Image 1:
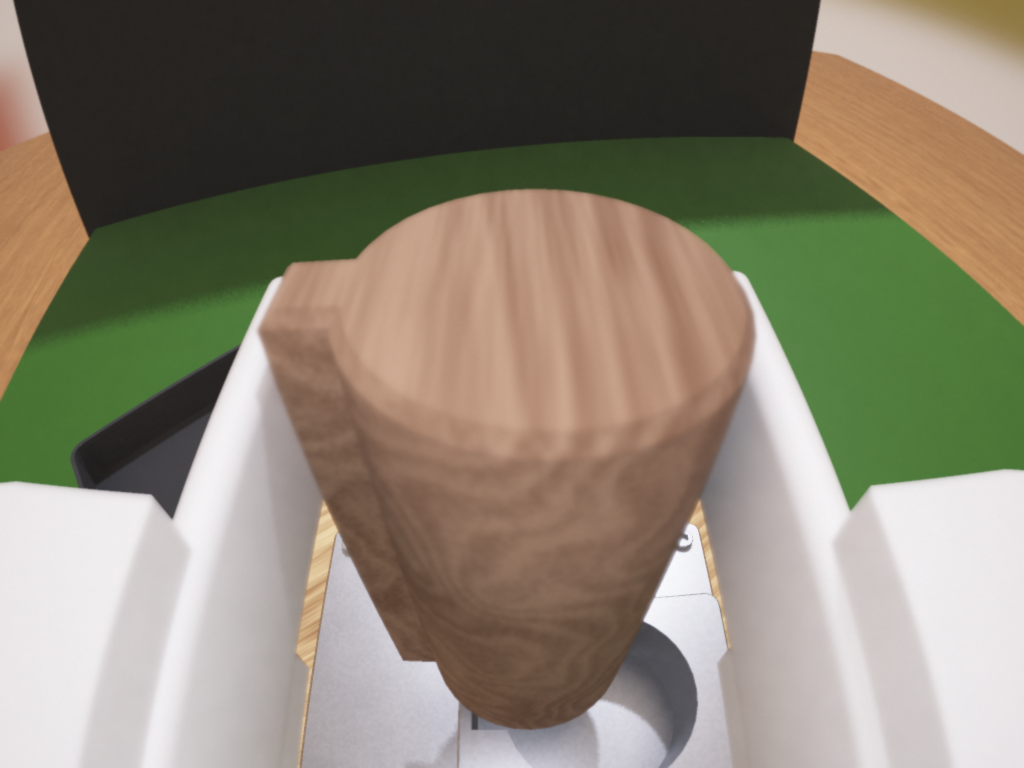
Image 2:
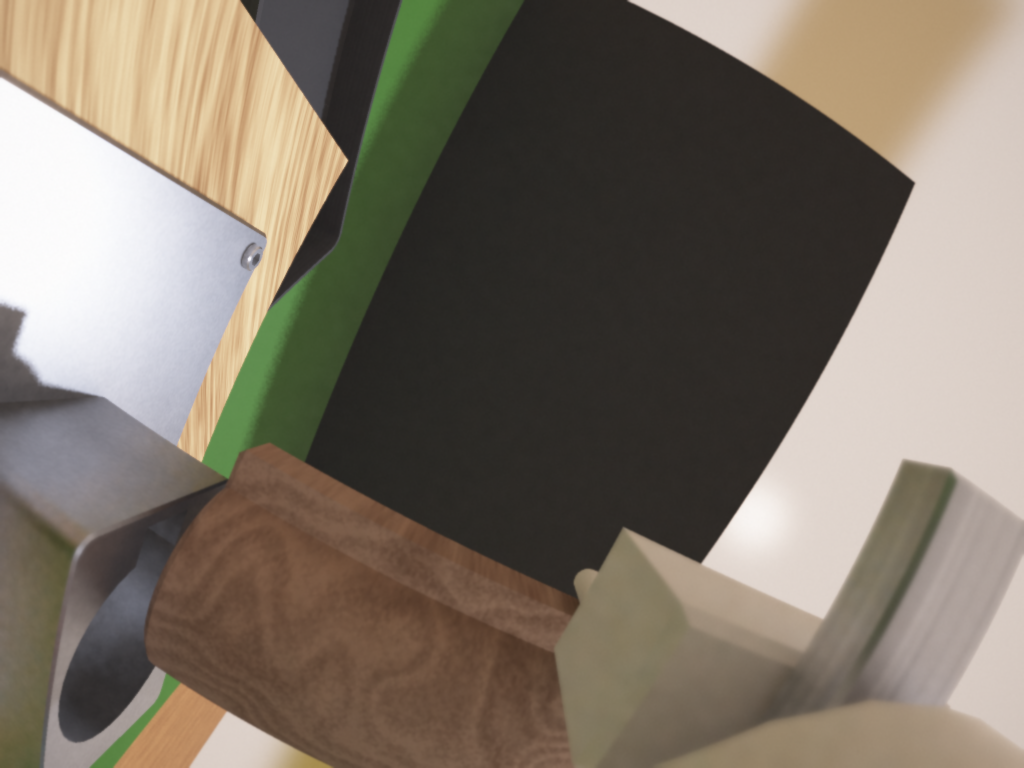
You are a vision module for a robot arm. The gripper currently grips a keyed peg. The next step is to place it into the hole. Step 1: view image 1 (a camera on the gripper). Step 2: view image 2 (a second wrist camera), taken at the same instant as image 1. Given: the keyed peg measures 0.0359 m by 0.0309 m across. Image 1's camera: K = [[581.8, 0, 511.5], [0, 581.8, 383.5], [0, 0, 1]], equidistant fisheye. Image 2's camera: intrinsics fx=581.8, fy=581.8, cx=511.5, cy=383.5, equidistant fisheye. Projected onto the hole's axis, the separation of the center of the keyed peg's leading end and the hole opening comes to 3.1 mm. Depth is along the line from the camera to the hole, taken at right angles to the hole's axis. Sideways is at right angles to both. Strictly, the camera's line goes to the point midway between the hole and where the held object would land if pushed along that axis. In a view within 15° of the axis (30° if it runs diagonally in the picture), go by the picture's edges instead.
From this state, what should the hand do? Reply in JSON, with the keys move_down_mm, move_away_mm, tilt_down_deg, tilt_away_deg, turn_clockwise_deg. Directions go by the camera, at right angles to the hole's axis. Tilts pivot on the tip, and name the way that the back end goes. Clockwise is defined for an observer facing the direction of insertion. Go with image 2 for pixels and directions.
{"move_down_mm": 15.3, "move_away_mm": -0.8, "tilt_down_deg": 0, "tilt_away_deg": 0, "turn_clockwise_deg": 0}
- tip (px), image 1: [528, 642]
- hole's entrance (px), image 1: [601, 698]
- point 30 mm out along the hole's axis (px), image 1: [633, 635]
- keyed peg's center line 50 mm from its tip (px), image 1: [537, 457]
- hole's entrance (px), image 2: [129, 646]
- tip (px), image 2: [201, 569]
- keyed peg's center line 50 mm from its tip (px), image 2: [521, 729]
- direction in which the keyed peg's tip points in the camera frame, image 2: [-0.89, -0.46, -0.03]
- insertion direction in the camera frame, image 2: [-0.89, -0.46, -0.03]
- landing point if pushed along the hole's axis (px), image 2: [184, 557]
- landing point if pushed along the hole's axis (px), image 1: [528, 648]
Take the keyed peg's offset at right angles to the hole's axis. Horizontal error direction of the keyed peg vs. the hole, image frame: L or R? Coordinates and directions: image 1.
L
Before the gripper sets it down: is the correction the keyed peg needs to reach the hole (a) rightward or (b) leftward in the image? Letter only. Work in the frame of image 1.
a
